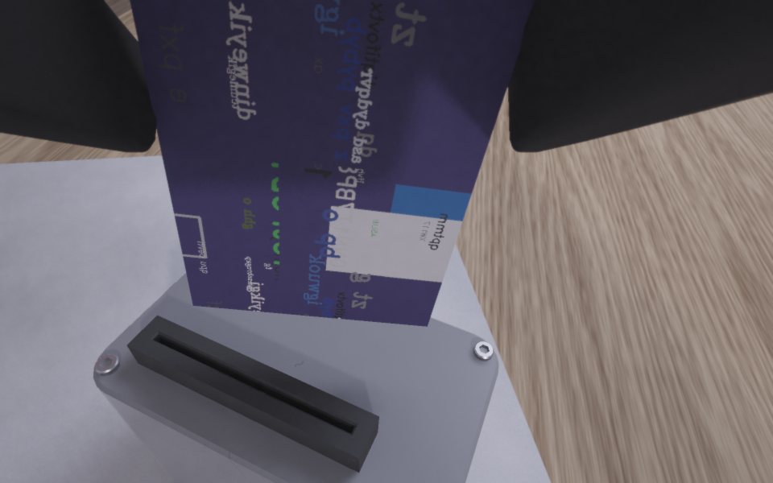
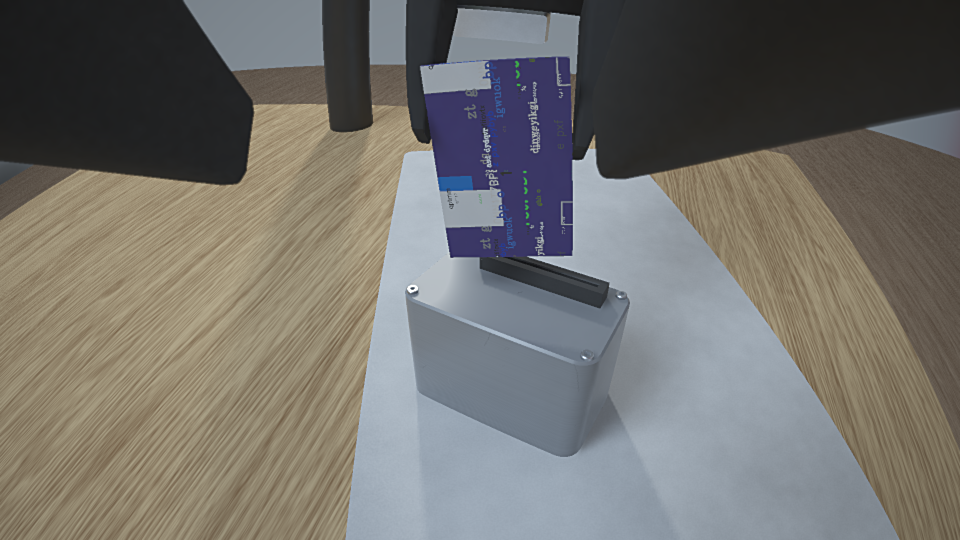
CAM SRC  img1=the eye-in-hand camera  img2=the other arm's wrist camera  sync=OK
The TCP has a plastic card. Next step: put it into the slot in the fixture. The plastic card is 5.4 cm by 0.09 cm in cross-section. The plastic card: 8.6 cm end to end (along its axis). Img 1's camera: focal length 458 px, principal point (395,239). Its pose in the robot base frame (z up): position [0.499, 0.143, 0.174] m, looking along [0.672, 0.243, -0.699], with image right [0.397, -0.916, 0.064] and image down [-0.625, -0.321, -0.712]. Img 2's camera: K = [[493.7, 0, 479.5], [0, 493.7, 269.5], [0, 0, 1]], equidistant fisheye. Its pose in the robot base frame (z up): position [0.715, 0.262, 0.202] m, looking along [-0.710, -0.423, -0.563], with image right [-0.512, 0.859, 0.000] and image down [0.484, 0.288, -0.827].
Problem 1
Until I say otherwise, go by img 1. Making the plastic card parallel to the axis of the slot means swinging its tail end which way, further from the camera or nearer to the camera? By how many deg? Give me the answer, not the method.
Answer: Nearer, 1°
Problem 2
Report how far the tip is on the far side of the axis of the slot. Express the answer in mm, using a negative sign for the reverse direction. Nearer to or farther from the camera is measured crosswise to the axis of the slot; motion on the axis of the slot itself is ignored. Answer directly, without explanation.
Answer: 4.9
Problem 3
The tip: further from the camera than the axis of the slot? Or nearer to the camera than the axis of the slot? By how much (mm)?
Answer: Further, 4.9 mm
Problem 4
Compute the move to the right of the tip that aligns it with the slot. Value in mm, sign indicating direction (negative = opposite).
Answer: -17.3
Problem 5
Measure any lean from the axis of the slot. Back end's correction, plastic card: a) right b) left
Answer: b
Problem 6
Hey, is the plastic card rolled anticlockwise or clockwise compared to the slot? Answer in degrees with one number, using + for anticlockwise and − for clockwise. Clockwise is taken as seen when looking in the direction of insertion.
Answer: 24
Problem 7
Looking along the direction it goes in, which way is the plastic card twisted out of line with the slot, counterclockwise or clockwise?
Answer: It's twisted 24° counterclockwise out of line.
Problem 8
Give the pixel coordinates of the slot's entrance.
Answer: (247,379)
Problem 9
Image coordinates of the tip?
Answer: (313,315)
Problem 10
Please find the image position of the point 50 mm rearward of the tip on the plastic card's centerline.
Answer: (326,121)
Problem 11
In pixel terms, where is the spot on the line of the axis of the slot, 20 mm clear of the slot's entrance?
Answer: (232,330)
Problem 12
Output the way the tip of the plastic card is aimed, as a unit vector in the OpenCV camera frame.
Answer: [-0.16, 0.74, 0.66]
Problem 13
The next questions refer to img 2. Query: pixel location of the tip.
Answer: (510,256)
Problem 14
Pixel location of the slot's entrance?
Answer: (542,268)
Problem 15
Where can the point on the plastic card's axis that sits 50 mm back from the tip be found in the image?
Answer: (502,150)
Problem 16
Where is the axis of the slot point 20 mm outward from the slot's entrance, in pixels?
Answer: (546,230)
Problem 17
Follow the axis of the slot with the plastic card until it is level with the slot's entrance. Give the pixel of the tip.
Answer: (509,278)
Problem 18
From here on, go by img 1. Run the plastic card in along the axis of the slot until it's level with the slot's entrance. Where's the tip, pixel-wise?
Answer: (316,343)
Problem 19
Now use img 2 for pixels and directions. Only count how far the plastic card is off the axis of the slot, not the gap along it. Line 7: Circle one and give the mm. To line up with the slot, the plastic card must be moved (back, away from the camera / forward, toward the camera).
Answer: Back, away from the camera, 10.2 mm
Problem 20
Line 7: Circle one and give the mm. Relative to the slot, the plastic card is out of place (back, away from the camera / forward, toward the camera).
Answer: Forward, toward the camera, 10.2 mm
